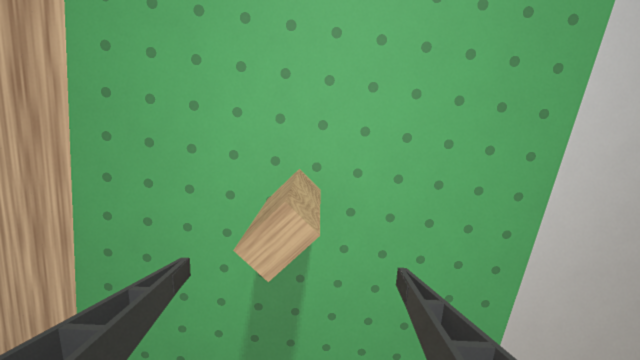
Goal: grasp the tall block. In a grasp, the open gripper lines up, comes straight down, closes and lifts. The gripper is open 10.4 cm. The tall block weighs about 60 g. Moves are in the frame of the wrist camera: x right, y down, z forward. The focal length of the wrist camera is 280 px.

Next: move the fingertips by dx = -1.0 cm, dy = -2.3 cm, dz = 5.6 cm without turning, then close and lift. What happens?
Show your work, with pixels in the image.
Open fingertips: [213, 209] and [360, 215]
Their height above the table: 4.9 cm
Way in: clear.
The fingers overlap it by 5.0 cm from their tips.
Width at the pads: 4.4 cm
Once gripped, the pads press on it head-on.
Weight: about 60 g
Center of mass: [287, 212], 0.0 cm horizontally from the middle of where it's gripped
The pads can hold that.
Answer: It's held firmly, and lifts cleanly.
